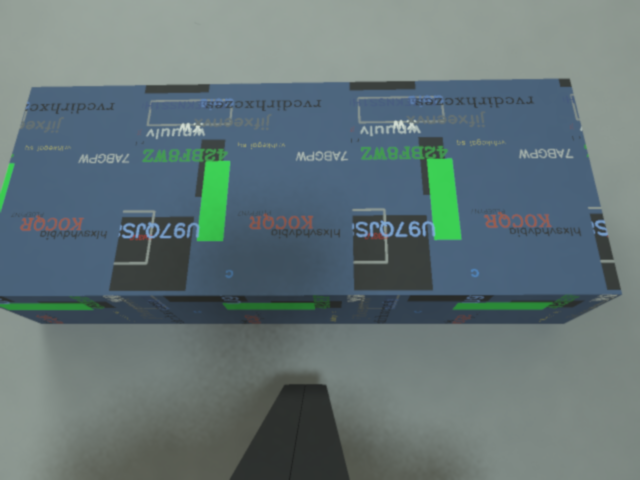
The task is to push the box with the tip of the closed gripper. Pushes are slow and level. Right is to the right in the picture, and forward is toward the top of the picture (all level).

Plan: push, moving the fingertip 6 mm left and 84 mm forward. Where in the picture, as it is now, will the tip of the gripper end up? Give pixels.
[294, 172]

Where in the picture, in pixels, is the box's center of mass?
[297, 205]

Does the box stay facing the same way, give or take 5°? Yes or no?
Yes
